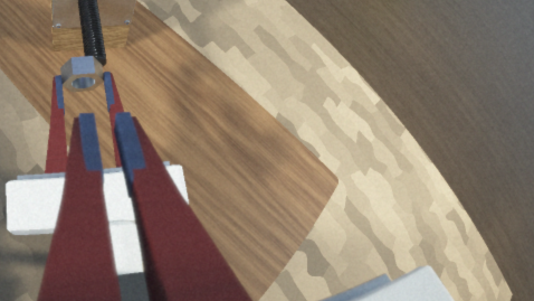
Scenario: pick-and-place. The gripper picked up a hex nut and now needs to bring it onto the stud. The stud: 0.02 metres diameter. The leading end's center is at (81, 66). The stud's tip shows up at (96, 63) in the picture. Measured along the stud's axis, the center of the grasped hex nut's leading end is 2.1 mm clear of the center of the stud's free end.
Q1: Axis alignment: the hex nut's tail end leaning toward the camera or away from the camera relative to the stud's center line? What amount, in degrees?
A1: away, 1.8°
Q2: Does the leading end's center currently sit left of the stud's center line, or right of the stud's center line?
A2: left
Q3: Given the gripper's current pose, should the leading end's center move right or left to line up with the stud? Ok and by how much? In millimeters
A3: right, 14 mm
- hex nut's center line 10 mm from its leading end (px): (82, 75)
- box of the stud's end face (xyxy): [86, 57, 106, 68]
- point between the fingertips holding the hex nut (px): (82, 75)
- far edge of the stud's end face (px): (96, 68)
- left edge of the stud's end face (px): (86, 64)
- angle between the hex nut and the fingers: 0.0°
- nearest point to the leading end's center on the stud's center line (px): (96, 65)
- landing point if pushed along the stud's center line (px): (81, 64)
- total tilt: 1.9°
